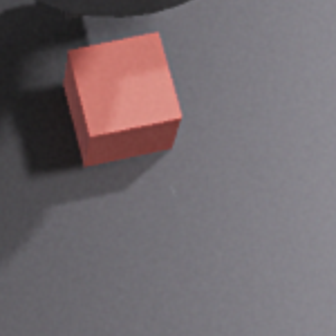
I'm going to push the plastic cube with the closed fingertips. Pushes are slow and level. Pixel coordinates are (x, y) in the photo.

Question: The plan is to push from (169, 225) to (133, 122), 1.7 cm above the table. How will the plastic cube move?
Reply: It slides along with almost no turn.
